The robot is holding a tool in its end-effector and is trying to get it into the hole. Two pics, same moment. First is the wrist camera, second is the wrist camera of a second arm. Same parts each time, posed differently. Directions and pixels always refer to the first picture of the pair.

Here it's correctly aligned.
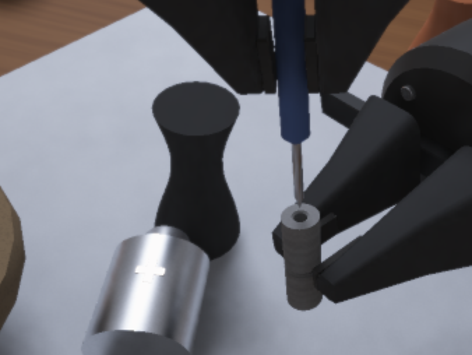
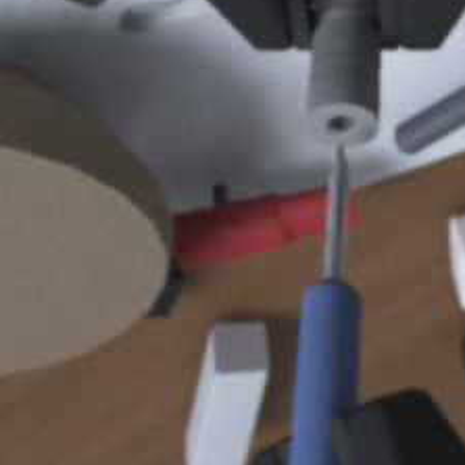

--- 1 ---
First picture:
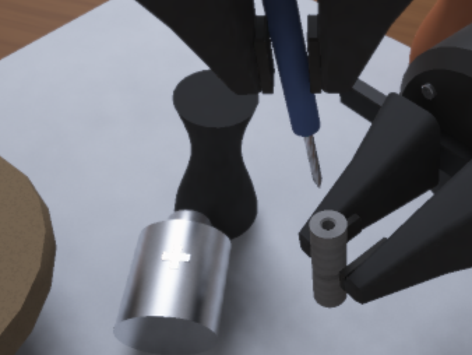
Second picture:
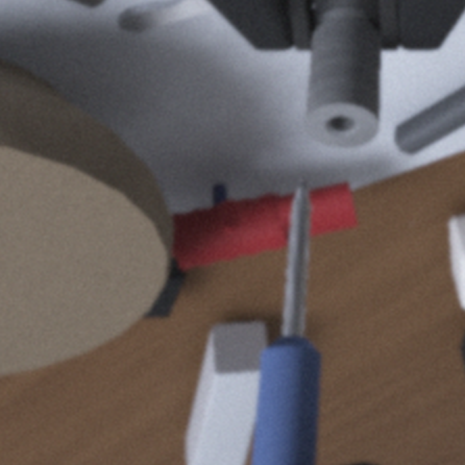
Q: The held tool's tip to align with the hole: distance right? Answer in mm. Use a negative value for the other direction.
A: 1.8

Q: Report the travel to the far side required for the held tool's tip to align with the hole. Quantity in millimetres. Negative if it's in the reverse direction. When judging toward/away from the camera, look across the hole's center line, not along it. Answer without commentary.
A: -3.9

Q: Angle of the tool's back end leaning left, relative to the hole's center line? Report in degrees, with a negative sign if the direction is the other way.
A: 6
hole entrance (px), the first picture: (328, 223)
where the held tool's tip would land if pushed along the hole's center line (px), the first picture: (320, 212)
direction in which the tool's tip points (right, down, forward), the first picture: [0.12, 0.73, 0.67]

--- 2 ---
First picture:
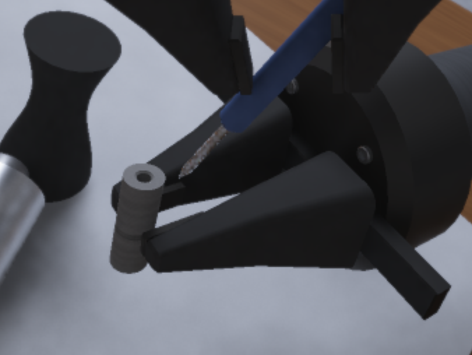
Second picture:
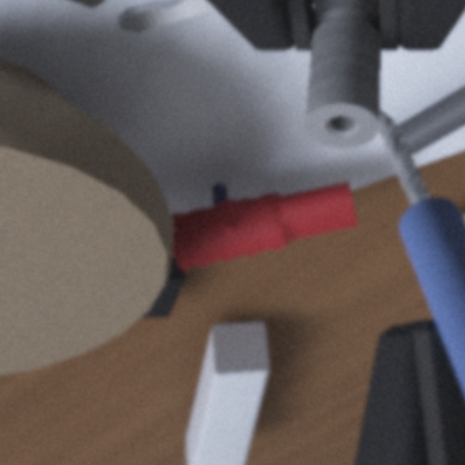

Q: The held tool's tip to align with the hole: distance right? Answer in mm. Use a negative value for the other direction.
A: -7.7

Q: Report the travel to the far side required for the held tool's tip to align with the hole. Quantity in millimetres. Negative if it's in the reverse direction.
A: 0.9

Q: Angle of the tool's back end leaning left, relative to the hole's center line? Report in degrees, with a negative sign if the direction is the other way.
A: -23
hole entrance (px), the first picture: (144, 176)
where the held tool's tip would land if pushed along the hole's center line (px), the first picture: (177, 184)
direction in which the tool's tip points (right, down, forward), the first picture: [-0.66, 0.63, 0.41]
